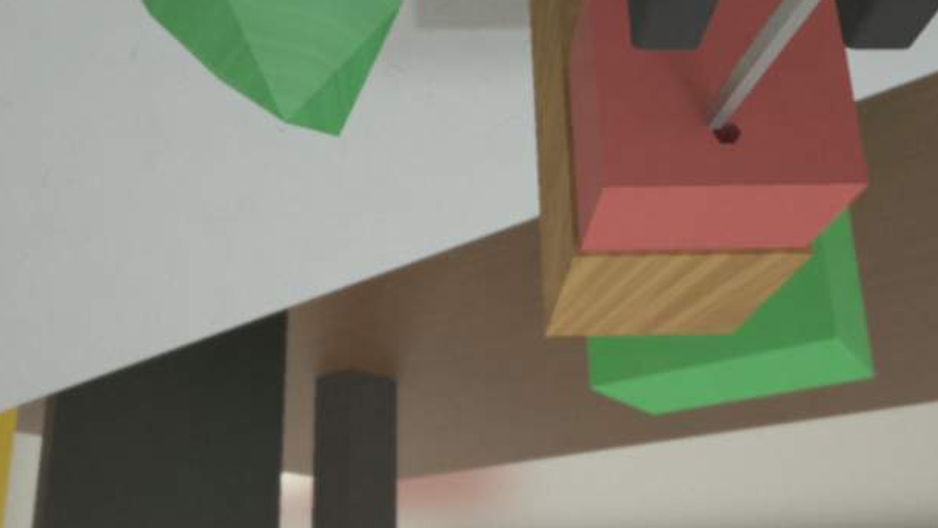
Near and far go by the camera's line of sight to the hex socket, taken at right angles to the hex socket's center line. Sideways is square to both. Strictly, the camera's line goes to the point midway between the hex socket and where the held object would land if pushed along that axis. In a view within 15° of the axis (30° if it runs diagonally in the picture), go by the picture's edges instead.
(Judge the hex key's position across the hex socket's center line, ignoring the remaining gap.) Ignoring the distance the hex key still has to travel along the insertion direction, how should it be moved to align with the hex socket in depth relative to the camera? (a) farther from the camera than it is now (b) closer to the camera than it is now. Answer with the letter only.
b
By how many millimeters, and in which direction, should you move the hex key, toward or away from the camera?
1.0 mm toward the camera
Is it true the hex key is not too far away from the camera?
No
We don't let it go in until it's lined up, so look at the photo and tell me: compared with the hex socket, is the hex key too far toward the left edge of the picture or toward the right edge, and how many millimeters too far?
Toward the left edge, 3.5 mm
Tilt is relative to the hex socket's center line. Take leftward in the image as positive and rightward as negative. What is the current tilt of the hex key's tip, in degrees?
5.9°
